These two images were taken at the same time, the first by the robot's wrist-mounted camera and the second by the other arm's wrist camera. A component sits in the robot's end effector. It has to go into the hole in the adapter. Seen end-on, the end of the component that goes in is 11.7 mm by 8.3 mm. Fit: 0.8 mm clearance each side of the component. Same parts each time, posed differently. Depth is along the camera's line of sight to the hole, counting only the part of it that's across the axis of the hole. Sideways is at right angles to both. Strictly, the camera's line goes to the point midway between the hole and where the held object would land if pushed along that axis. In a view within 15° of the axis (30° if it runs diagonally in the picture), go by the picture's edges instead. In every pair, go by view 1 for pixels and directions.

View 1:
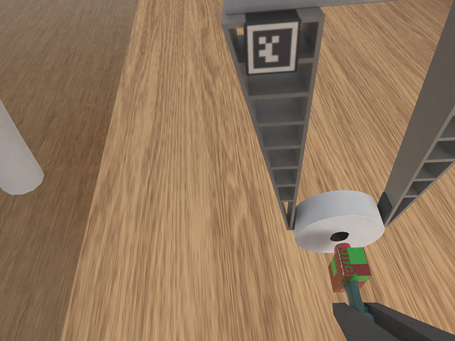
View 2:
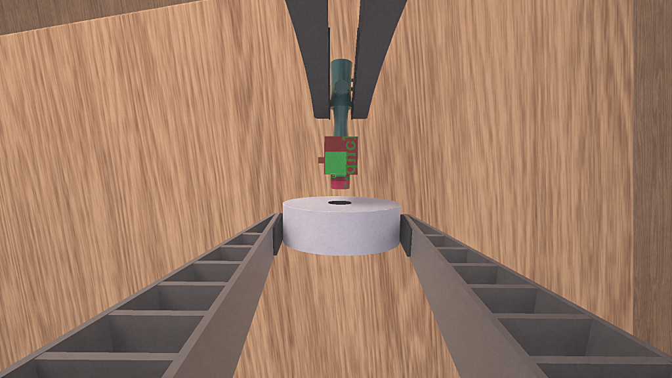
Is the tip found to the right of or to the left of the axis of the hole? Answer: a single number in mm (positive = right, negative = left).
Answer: 0.0

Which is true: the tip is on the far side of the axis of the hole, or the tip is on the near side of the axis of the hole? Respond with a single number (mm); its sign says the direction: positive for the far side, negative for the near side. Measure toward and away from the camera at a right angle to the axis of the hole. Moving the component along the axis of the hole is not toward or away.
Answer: 0.0

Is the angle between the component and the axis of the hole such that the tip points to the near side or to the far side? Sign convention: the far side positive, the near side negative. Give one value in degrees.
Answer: 0

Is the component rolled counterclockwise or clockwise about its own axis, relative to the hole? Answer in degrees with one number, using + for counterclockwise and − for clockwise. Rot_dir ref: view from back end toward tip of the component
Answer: 0

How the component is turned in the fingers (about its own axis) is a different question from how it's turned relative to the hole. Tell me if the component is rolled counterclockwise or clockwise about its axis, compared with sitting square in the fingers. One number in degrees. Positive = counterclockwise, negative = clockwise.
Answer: 0
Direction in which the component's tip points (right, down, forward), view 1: [0.01, -0.80, 0.61]

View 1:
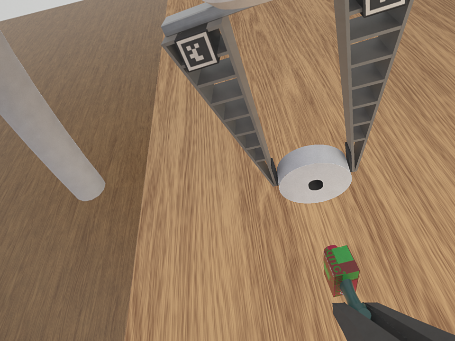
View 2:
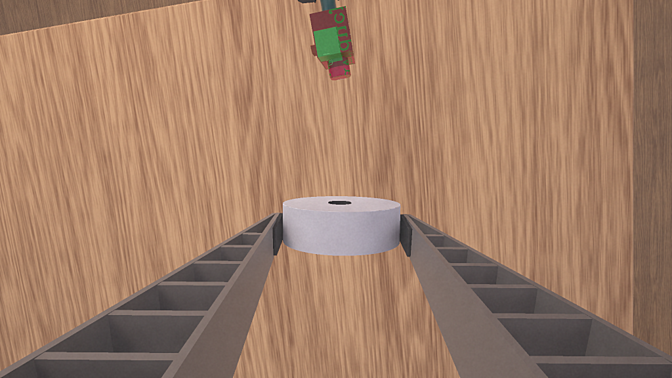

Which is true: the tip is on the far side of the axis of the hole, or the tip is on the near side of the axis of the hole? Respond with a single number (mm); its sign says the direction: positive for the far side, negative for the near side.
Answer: -7.2

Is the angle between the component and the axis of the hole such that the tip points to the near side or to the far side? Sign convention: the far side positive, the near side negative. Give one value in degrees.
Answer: 4

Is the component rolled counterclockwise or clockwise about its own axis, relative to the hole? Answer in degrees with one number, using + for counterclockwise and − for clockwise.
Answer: -6

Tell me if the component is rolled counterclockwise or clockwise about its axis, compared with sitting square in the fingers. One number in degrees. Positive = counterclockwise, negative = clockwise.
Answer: 9
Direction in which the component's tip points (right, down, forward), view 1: [-0.14, -0.70, 0.70]

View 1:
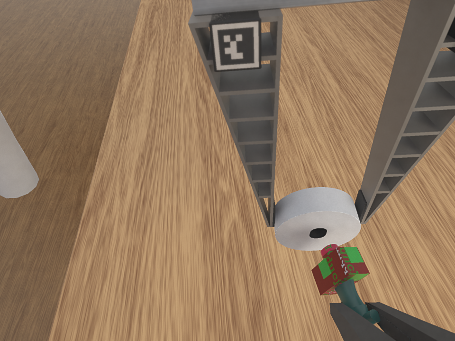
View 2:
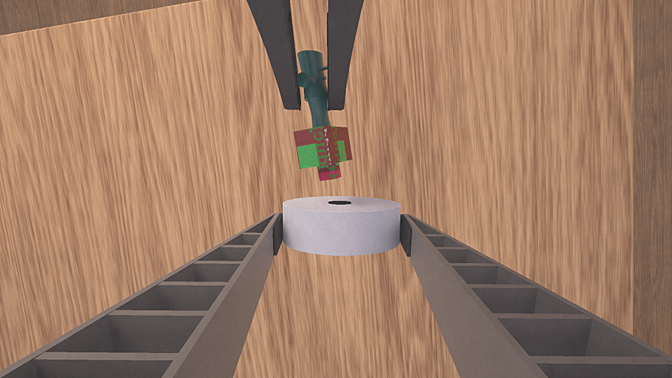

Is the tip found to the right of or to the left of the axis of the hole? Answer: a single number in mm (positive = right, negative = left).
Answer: 4.1

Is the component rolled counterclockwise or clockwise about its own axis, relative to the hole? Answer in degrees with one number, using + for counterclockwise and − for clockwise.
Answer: -21

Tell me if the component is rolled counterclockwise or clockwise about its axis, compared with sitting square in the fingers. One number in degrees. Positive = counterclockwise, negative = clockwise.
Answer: -21
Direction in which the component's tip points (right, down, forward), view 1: [-0.16, -0.75, 0.64]
